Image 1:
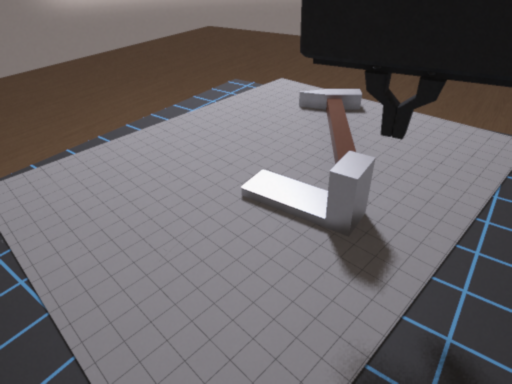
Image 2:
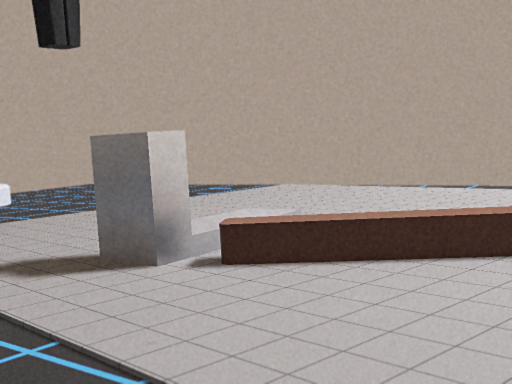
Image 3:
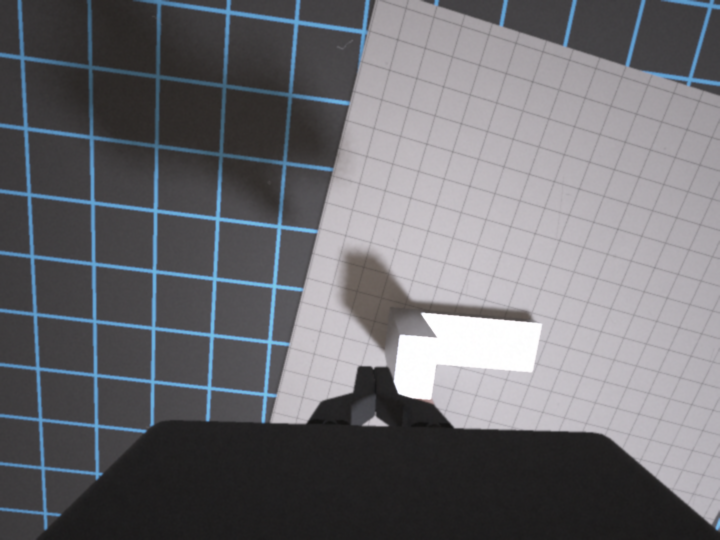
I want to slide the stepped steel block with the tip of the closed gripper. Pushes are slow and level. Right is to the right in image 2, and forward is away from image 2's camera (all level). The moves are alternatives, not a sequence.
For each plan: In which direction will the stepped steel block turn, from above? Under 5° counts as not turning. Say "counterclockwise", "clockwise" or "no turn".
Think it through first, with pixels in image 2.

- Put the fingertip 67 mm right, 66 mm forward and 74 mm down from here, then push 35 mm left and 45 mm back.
Center of mass: (178, 210)
Path: (218, 183) to (147, 193)
Looking along the push, its line passes 1 mm right of the center of mass.
That leaves almost no lever to turn it.
Answer: no turn

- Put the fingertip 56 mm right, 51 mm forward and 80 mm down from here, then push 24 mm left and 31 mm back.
Center of mass: (178, 210)
Path: (198, 196) to (147, 204)
The line of the push goes through the center of mass.
That leaves almost no lever to turn it.
Answer: no turn
